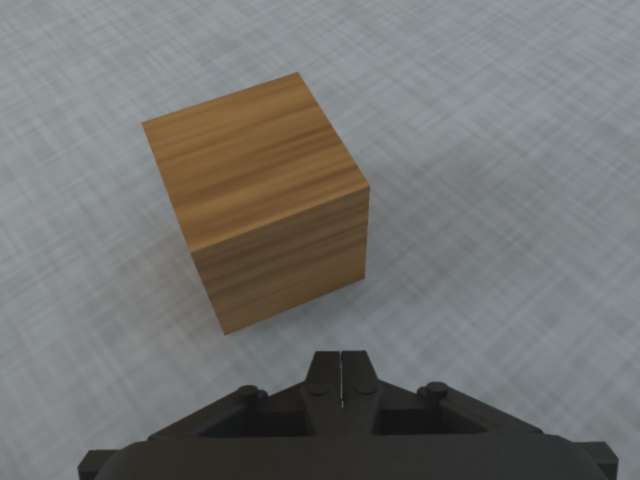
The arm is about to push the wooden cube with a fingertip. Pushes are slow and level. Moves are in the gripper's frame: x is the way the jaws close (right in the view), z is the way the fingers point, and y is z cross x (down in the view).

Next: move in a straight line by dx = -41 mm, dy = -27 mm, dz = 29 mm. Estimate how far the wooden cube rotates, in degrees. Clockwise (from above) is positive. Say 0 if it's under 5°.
35

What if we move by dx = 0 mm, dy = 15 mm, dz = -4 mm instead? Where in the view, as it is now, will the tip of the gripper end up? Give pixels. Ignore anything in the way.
[342, 431]

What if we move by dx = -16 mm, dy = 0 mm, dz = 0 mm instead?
[279, 374]

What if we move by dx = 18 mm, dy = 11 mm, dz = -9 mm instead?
[415, 428]

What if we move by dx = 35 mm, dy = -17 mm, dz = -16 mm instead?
[493, 331]
